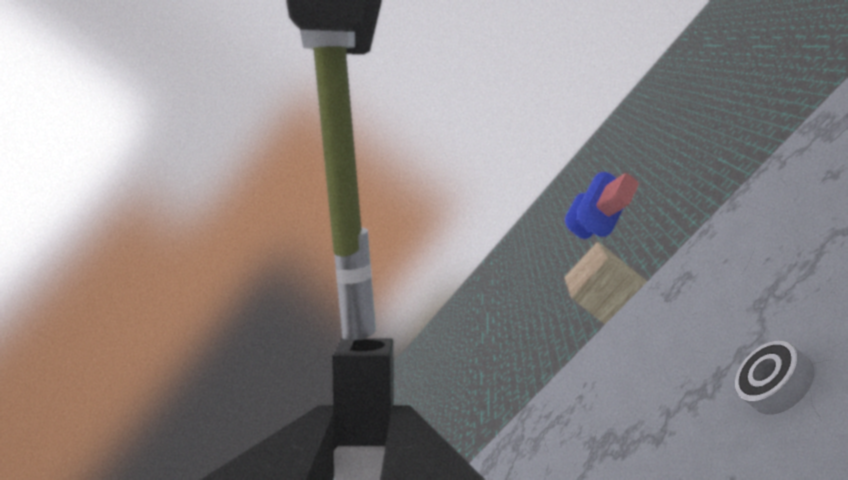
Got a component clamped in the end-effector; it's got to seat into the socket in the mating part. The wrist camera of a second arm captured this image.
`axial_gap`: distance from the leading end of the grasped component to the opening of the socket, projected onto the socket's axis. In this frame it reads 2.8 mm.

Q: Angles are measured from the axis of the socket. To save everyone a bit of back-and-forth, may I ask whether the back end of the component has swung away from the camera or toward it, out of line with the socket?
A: Toward
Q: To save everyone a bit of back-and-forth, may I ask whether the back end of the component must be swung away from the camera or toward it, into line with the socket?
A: Away
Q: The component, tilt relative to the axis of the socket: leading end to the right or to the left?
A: right
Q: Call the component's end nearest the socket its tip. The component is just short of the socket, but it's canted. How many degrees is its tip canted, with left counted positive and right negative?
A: -4°
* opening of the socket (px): [364, 345]
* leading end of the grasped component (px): [356, 332]
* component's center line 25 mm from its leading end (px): [345, 217]
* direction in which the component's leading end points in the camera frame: [0.06, 0.96, 0.26]
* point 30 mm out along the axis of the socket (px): [362, 204]
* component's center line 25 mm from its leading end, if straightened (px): [354, 215]
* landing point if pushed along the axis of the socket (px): [356, 345]
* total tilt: 8 degrees
